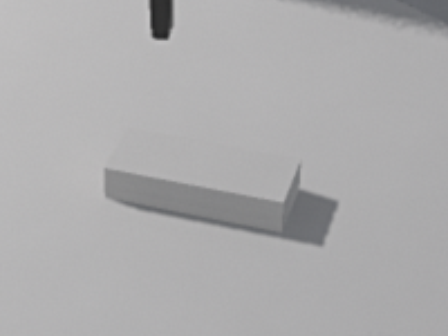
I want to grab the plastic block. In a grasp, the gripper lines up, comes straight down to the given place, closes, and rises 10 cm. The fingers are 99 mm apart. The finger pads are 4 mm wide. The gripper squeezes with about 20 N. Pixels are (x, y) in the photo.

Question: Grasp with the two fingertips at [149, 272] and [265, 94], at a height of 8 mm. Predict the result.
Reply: It's held firmly, and lifts cleanly.
